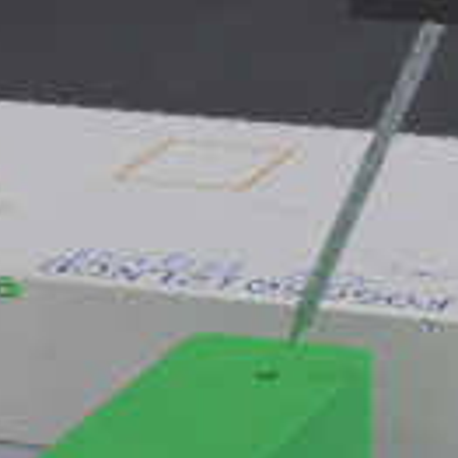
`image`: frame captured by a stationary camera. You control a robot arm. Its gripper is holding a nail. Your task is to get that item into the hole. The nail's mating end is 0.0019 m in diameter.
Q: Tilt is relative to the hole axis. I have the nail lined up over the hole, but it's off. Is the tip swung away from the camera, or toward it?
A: Away from the camera.
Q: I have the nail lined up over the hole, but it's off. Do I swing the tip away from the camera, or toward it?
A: Toward the camera.
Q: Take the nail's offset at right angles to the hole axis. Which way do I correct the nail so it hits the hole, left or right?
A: left
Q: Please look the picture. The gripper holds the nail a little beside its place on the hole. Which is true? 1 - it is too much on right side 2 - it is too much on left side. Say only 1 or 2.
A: 1
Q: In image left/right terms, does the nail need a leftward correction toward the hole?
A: Yes
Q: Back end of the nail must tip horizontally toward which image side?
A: Left
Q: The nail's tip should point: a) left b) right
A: b
